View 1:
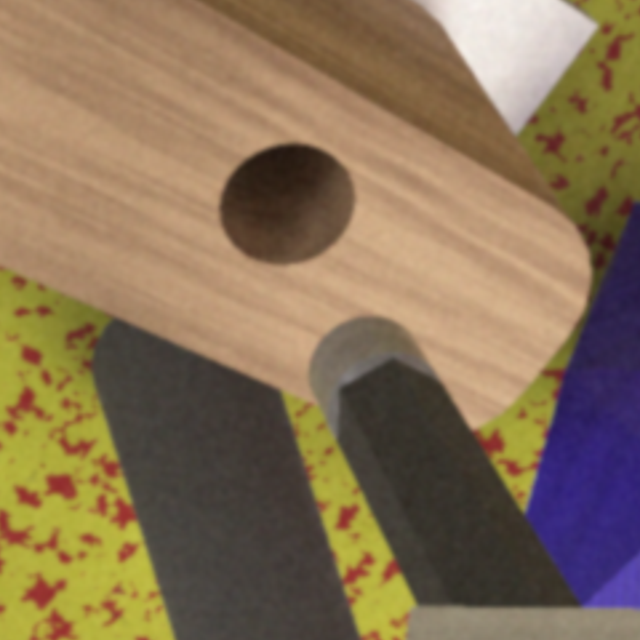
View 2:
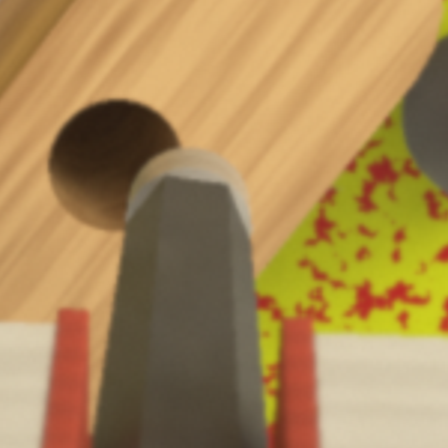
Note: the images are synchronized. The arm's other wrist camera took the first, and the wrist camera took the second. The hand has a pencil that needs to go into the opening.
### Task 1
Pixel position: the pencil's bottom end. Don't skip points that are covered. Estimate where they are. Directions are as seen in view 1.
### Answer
[362, 364]
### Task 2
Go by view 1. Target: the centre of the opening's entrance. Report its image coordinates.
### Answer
[288, 205]
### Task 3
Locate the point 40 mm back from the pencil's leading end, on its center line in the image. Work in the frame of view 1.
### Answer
[491, 594]
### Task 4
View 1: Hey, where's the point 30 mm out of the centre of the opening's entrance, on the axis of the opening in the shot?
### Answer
[362, 373]
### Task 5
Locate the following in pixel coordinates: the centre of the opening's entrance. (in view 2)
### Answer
[116, 165]
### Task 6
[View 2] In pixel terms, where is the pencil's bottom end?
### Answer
[189, 203]
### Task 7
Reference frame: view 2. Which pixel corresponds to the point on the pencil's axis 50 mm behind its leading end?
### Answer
[182, 397]
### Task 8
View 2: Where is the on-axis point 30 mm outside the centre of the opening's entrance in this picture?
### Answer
[150, 245]
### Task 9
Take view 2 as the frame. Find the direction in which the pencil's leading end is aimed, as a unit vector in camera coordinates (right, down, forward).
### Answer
[0.03, -0.27, 0.96]
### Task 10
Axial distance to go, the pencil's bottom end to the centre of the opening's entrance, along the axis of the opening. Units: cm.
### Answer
2.26 cm
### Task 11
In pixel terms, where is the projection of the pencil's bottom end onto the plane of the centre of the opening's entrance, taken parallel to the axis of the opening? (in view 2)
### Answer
[159, 148]
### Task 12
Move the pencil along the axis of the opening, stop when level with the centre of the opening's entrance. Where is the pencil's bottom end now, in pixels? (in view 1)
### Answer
[307, 240]
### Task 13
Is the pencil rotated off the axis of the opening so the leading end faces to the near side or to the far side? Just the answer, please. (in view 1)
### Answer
far side
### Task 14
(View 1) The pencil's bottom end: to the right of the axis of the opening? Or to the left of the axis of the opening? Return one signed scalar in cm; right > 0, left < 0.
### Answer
0.04
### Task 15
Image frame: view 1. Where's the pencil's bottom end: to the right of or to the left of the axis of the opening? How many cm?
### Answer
right, 0.04 cm
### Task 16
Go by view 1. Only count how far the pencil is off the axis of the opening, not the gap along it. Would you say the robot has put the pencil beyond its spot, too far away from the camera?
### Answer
Yes
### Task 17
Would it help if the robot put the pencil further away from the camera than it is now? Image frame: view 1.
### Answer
No
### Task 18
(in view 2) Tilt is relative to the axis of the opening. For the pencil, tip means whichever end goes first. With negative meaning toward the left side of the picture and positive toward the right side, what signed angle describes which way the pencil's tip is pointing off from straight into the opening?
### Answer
+8°
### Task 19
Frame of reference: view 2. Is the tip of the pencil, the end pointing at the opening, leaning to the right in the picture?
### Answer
Yes
